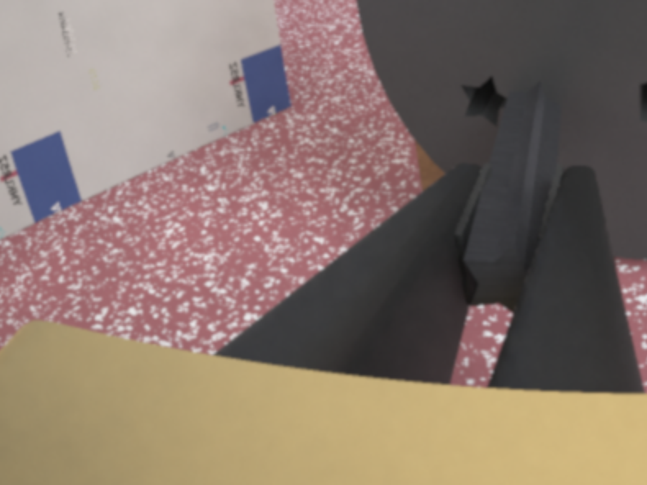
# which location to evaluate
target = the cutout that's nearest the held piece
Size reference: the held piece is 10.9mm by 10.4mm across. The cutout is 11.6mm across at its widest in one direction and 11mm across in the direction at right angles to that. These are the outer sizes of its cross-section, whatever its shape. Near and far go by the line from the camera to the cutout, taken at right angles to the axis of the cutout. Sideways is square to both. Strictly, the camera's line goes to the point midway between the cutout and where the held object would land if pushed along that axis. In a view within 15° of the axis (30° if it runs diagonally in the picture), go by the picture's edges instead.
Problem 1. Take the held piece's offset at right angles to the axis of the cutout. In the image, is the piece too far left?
No

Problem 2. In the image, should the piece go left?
Yes

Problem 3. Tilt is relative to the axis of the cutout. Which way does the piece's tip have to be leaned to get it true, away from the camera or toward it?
Toward

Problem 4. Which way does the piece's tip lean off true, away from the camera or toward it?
Away

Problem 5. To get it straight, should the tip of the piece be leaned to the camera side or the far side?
Lean it 8.4° to the camera side.

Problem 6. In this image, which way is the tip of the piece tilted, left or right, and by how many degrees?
Left, 3.0 degrees
